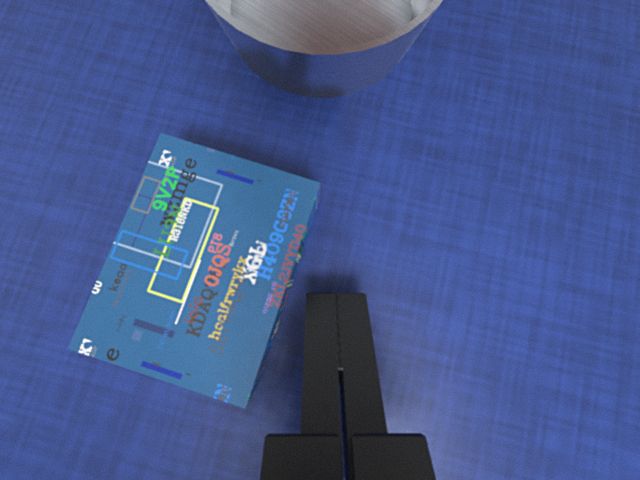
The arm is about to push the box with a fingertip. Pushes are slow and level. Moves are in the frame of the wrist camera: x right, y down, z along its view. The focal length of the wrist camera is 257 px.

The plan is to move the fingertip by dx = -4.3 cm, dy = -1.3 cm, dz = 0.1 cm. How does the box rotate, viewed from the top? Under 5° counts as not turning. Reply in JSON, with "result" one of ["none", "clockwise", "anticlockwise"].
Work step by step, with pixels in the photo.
The push goes from (334, 301) to (252, 276).
In the photo, it goes mostly left.
The center of mass is at (213, 262). Projected to the push's height, it's at (218, 263).
The push's line passes through the center of mass.
Pushing left, through the center of mass, slides it with almost no turn.
Answer: {"result": "none"}

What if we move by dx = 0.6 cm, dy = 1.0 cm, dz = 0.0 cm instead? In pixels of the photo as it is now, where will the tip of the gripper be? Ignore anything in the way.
(346, 319)
